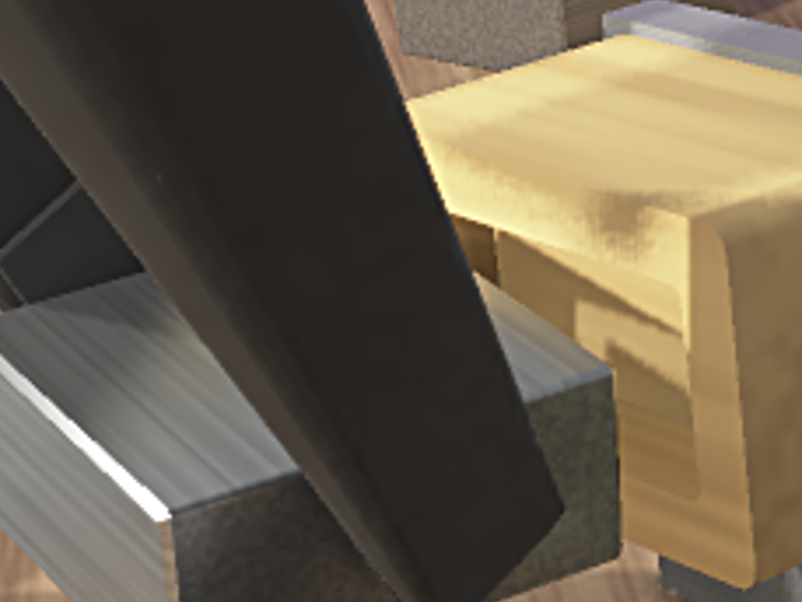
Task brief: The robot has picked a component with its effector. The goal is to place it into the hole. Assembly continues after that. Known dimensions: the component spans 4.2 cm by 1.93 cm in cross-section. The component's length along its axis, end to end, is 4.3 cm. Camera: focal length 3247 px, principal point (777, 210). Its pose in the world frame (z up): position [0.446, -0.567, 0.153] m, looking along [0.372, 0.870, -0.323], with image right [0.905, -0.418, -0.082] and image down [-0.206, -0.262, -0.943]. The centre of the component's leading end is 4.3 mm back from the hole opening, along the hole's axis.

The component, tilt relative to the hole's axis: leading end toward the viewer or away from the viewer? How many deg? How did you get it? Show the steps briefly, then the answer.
Leading end at (499, 373)
30 mm back along its center line: (200, 469)
If it were straight, that would be at (219, 479)
The difference has a component of 17.0 px away from the viewer
At about 5.29 px/mm, that's 17.0 / 5.29 = 3.2 mm
Its back end leans asin(3.2 / 30) = 6° that way, so its leading end points toward the viewer
So: 6° toward
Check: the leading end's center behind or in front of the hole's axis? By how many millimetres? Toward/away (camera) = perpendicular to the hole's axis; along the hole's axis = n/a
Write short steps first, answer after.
Leading end at (499, 373), hole at (539, 342)
Gap along the axis ≈ 4.3 mm
Pushed straight in, it lands at (537, 358)
Its miss has a component of 7.8 px away from the viewer
Scale that way ≈ 5.89 px/mm
Offset = 7.8 / 5.89 = 1.3 mm
So: 1.3 mm behind
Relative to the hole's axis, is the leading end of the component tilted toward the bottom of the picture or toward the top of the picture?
Down
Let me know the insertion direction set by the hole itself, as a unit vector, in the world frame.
[0.96, 0.29, 0.00]
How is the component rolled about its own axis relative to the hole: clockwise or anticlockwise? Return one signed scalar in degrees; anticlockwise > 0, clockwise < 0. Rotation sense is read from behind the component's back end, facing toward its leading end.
-7
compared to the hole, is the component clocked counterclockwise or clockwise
clockwise
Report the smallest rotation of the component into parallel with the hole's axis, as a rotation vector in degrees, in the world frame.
[0, 0, 7]
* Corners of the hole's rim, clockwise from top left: (390, 192), (679, 287), (701, 505), (416, 391)
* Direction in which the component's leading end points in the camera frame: [0.82, -0.25, 0.52]
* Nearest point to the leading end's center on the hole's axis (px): (501, 357)
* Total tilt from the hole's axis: 7°
